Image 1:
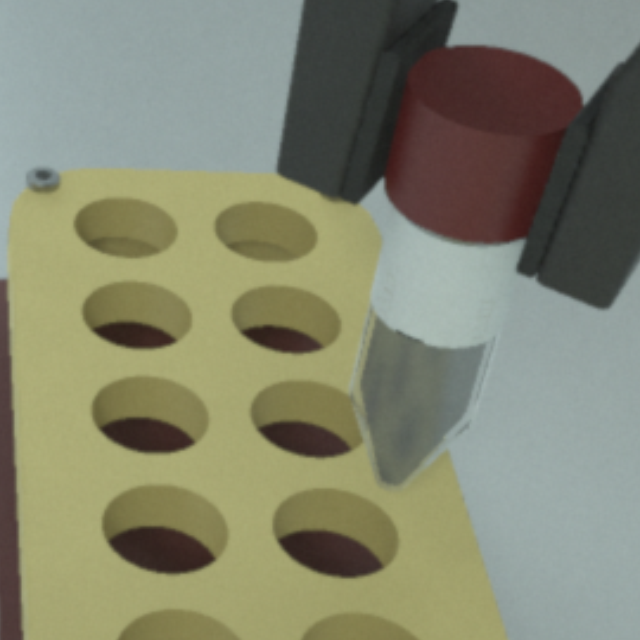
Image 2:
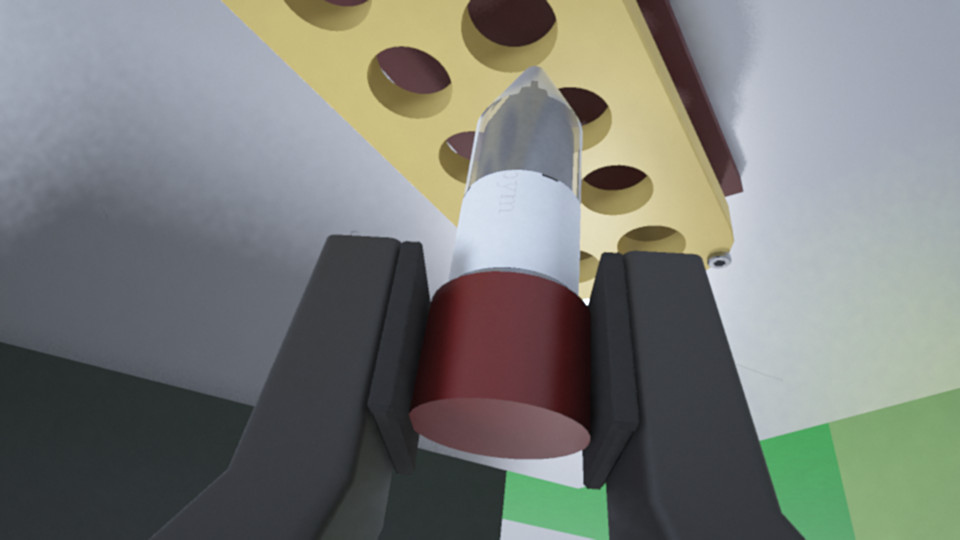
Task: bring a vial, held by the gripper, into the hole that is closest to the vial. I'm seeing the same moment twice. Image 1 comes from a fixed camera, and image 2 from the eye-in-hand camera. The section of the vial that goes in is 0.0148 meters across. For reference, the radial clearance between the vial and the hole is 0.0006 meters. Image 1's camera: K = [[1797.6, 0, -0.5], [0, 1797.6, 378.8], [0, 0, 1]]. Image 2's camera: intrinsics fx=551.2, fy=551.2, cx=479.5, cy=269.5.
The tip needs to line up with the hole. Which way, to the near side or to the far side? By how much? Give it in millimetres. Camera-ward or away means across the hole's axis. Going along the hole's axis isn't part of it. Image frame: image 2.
far side, 0.5 mm

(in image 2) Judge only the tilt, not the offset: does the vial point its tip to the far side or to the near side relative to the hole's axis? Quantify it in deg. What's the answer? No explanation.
0 deg

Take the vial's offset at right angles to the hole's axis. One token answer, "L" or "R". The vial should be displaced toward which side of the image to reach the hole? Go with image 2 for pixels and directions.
L

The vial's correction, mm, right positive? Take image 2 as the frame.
-5.1 mm
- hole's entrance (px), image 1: [335, 531]
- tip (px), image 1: [390, 481]
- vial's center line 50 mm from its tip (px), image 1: [484, 131]
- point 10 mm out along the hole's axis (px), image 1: [349, 474]
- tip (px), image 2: [535, 76]
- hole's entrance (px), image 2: [508, 31]
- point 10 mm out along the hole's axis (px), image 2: [502, 68]
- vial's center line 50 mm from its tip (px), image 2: [502, 383]
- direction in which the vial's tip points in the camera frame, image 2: [0.12, -0.82, 0.55]
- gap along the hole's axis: 11.5 mm
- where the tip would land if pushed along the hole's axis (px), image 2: [539, 32]
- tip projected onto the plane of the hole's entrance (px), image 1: [372, 547]

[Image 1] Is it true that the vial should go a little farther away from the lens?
Yes

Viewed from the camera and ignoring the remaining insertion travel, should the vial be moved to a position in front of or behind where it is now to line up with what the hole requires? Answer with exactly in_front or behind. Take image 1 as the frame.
behind
